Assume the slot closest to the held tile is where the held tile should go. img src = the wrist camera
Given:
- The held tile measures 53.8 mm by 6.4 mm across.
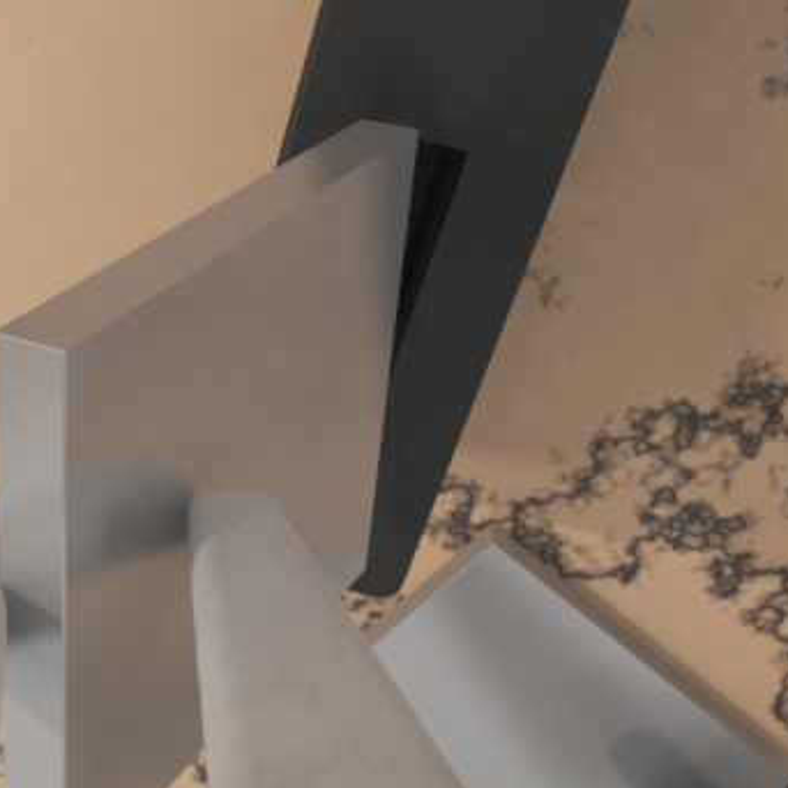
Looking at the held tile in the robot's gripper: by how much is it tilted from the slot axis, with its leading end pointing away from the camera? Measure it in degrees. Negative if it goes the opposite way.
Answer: 2.7
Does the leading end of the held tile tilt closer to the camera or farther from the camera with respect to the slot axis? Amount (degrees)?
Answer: farther, 2.7 degrees
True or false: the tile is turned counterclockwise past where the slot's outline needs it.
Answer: True
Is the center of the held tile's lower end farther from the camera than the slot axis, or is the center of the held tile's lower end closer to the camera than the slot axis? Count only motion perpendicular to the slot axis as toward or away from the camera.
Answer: closer
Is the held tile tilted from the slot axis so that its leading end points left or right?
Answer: right
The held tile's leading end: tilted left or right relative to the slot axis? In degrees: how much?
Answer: right, 21.6 degrees
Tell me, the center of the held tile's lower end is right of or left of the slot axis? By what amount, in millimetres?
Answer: right, 0.3 mm
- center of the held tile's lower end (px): (364, 359)
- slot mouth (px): (362, 359)
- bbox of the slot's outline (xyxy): [271, 134, 468, 550]
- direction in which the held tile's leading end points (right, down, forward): [0.52, -0.44, 0.73]
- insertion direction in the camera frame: [0.17, -0.54, 0.82]
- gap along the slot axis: 10.2 mm
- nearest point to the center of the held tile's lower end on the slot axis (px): (359, 398)
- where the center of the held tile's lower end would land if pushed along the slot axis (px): (367, 322)
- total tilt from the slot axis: 21.8 degrees
